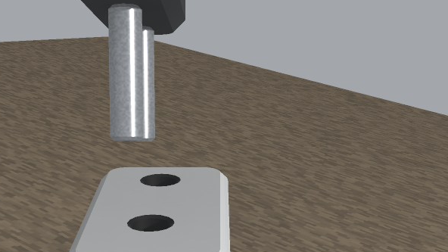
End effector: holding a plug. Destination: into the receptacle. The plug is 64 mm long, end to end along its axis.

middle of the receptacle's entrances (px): [155, 199]
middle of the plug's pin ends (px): [134, 141]
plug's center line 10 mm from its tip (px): [133, 70]
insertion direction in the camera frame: [0.00, 0.94, 0.35]

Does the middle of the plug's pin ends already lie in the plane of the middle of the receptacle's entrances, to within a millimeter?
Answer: no
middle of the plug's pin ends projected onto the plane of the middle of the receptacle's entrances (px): [136, 202]

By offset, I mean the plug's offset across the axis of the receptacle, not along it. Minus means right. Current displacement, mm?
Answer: 2.8 mm

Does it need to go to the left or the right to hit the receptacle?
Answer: right

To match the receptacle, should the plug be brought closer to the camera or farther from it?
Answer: Farther

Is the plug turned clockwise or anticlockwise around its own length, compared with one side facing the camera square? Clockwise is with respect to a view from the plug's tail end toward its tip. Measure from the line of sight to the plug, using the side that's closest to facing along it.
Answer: clockwise

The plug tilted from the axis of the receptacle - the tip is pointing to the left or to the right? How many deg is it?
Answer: left, 1.3°

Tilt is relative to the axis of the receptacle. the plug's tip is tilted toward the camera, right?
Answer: yes

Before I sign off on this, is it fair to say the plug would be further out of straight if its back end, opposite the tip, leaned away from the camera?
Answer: Yes
